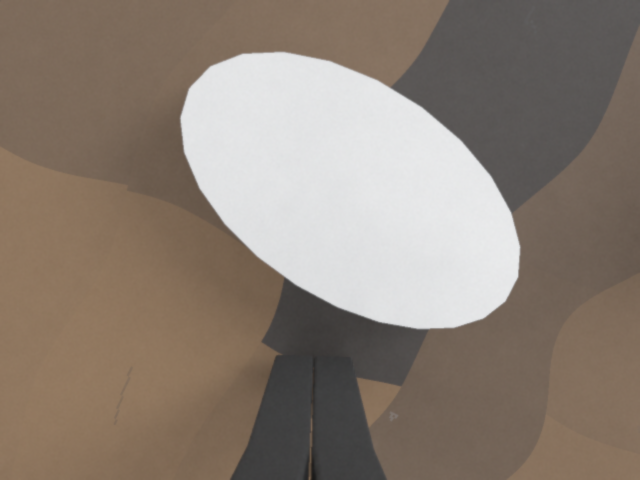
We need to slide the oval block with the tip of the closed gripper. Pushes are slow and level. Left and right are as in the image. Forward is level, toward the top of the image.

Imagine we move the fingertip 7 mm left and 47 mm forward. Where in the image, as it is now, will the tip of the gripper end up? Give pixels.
[278, 180]

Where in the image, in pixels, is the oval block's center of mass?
[354, 194]

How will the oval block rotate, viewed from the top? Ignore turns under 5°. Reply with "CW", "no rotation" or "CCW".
CW

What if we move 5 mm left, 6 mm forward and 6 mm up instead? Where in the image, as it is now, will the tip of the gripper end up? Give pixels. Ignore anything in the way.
[289, 377]
